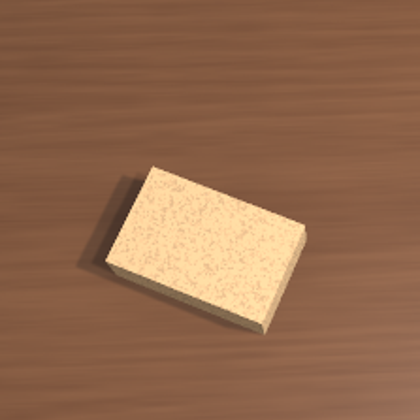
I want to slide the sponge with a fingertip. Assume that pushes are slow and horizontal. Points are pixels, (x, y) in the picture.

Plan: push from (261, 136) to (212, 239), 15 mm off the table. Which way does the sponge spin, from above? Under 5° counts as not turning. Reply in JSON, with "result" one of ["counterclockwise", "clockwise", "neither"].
{"result": "neither"}

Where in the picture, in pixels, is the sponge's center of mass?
(208, 250)
